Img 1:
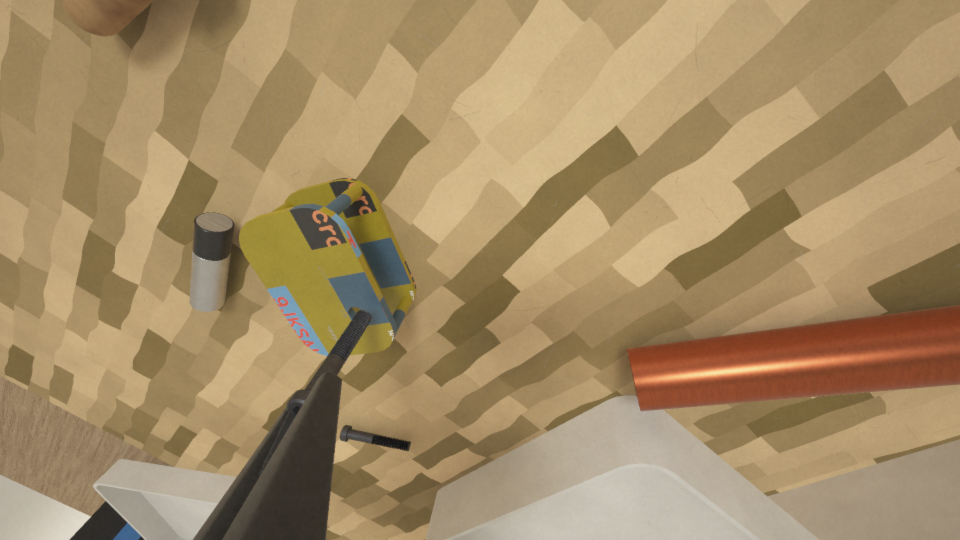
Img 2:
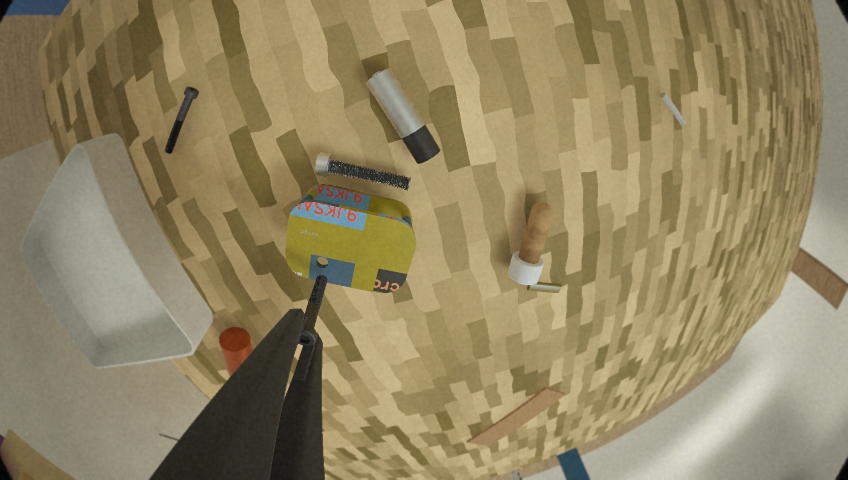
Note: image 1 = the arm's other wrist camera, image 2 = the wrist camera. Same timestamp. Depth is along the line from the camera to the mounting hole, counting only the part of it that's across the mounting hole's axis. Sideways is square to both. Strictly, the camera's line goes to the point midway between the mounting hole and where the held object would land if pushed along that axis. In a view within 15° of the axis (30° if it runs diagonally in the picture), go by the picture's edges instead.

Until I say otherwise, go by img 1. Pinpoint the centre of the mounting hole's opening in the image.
(356, 313)
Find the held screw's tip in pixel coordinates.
(364, 315)
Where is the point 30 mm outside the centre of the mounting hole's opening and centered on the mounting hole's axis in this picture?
(316, 372)
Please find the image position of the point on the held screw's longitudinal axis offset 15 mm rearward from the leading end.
(346, 343)
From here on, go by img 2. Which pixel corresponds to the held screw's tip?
(322, 279)
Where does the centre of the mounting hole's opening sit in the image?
(322, 262)
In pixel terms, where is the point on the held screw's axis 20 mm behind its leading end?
(314, 304)
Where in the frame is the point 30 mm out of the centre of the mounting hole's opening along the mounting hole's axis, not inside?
(309, 298)
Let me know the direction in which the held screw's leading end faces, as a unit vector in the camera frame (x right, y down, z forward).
[-0.11, -0.45, 0.89]
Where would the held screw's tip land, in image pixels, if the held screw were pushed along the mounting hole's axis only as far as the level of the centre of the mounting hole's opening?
(323, 274)
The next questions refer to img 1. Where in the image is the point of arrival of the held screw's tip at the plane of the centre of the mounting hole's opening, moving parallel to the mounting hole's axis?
(369, 307)
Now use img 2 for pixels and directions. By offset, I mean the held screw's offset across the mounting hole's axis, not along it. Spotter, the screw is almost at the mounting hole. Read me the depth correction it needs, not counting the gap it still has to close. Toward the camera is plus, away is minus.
+6.3 mm
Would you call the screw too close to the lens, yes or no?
No
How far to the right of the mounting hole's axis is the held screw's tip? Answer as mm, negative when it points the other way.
2.9
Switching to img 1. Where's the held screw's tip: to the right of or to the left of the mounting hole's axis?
Right
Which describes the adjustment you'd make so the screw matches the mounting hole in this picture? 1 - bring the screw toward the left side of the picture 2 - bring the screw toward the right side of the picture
1
